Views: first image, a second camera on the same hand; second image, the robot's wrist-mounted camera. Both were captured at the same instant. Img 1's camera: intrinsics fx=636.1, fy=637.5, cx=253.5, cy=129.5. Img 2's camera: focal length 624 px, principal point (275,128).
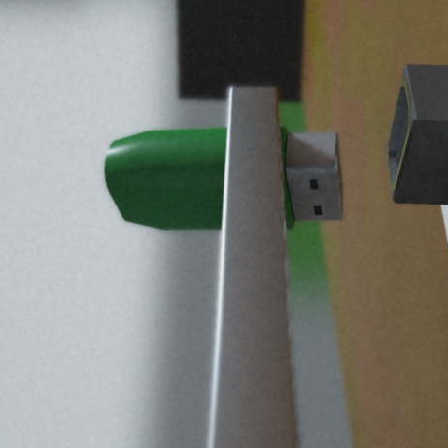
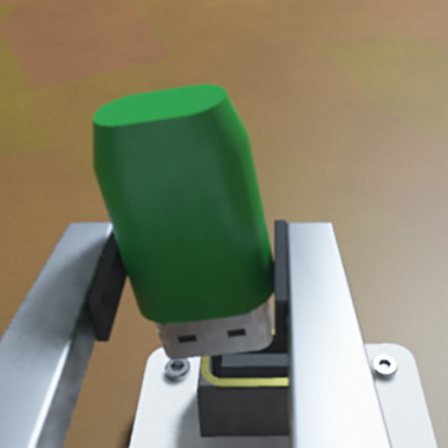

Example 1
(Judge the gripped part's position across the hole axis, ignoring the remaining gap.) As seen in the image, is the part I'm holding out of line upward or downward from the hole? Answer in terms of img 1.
downward
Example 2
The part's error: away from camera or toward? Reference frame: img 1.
Away from the camera.
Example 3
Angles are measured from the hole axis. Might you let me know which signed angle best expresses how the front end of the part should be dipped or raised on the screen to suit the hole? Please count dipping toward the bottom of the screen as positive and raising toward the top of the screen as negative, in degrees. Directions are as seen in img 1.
+3°
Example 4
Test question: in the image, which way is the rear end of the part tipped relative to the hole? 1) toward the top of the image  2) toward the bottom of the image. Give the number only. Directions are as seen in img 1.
2
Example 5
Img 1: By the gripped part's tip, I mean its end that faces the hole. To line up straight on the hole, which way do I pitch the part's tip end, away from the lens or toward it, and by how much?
Away from the lens, 9°
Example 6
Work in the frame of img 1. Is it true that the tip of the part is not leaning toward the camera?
No
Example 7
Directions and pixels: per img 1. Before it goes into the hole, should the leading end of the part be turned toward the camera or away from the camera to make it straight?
away
